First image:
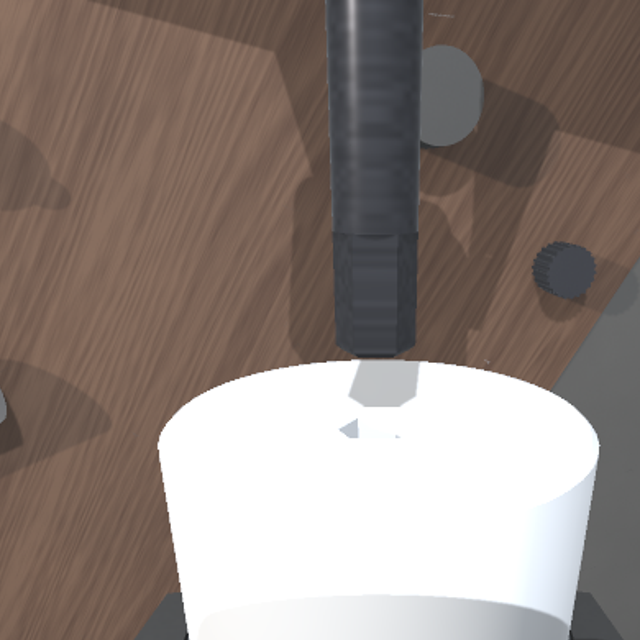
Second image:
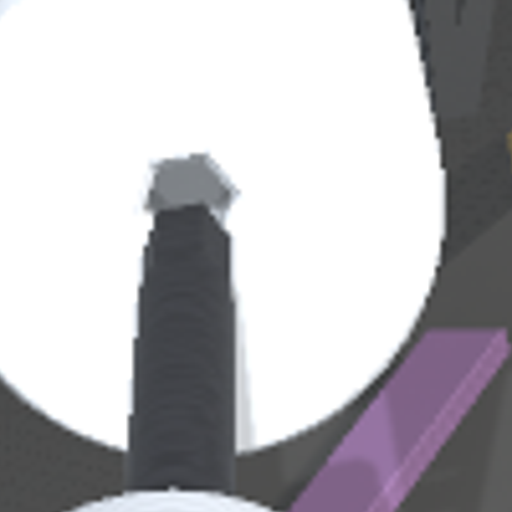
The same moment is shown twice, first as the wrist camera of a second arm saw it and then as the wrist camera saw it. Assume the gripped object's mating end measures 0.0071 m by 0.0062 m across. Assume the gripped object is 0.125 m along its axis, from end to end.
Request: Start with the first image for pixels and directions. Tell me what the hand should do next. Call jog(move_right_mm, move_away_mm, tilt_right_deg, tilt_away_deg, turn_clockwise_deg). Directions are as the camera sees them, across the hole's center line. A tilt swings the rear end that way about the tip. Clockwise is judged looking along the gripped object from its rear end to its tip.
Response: jog(0.1, 0.1, 0, 0, 0)
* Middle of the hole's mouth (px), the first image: (376, 421)
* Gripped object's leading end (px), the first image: (375, 349)
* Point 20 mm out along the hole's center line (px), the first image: (376, 190)
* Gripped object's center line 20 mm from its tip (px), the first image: (374, 90)
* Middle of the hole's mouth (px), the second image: (187, 209)
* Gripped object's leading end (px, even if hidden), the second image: (187, 244)
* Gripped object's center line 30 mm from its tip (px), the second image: (182, 431)
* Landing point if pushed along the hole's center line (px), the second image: (188, 208)
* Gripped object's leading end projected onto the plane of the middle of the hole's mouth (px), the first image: (375, 422)
